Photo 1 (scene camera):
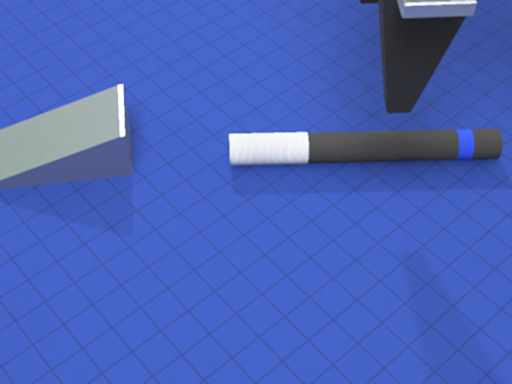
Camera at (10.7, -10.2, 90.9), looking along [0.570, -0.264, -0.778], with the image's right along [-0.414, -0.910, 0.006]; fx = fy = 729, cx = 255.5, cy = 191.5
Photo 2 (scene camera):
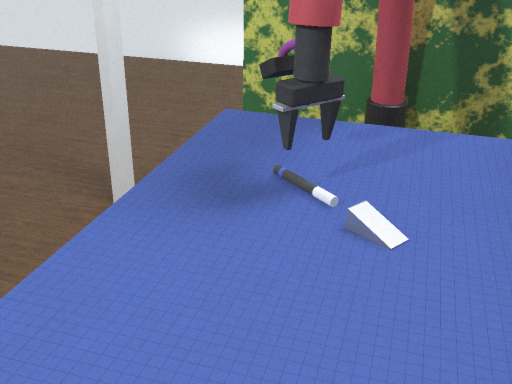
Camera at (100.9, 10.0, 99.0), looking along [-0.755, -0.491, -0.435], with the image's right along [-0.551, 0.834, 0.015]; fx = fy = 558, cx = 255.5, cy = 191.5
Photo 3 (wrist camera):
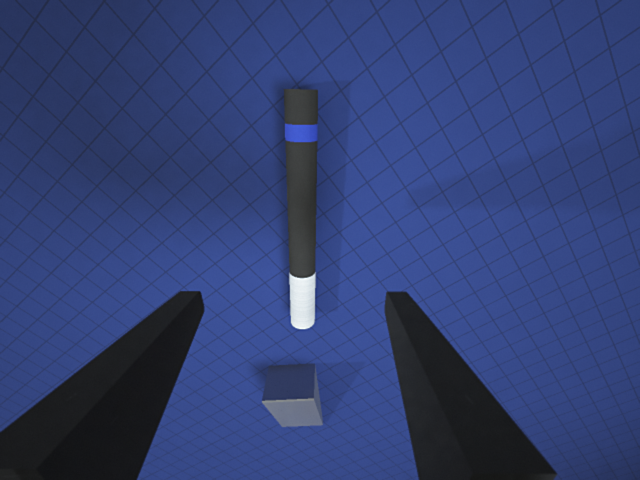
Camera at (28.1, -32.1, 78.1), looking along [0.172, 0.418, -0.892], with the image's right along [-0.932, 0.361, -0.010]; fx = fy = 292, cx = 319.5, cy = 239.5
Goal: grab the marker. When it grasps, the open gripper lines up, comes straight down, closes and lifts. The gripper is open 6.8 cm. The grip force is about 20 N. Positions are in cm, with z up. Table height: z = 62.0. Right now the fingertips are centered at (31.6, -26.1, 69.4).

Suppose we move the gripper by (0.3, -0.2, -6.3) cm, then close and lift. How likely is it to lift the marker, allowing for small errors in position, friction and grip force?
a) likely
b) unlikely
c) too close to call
c
